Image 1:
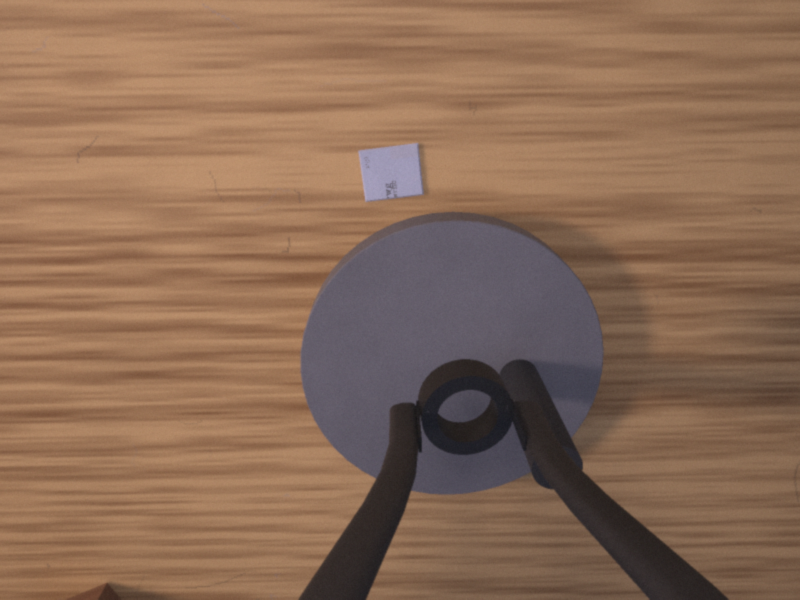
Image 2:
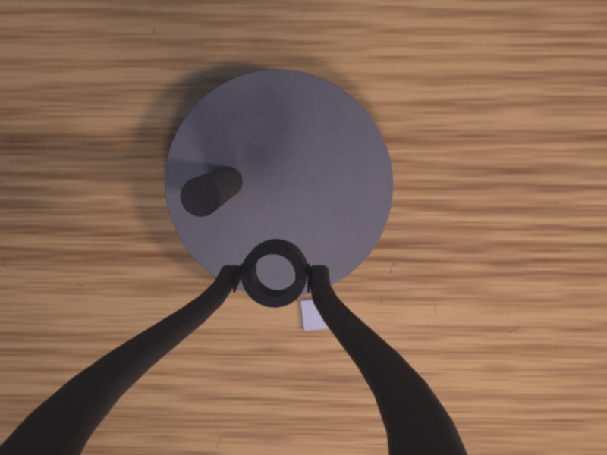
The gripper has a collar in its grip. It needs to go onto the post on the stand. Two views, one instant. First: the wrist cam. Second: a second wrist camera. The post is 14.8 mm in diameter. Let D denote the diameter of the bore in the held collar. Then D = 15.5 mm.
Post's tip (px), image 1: [557, 468]
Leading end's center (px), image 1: [461, 397]
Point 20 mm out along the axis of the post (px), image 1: [577, 515]
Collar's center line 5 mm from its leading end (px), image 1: [465, 408]
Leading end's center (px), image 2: [276, 269]
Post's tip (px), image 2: [200, 197]
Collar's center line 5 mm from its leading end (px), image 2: [275, 273]
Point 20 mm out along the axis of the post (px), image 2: [185, 205]
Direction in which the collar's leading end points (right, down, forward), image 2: [0.08, -0.15, 0.99]
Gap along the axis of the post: 0.5 cm
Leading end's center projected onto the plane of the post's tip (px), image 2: [277, 265]
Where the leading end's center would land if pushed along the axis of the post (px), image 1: [459, 388]
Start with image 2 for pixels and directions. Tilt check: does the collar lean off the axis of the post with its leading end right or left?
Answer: Right
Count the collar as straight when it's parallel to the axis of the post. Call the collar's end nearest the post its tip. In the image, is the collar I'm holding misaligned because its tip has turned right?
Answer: Yes
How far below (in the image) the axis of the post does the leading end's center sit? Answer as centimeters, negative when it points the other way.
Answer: 2.6
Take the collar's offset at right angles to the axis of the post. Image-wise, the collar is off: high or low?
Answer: Low
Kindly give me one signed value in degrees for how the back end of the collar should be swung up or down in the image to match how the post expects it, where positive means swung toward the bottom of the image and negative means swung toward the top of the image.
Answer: +2.8°
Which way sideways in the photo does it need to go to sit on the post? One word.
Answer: left
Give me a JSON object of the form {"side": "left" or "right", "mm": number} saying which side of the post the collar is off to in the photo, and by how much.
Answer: {"side": "right", "mm": 29}
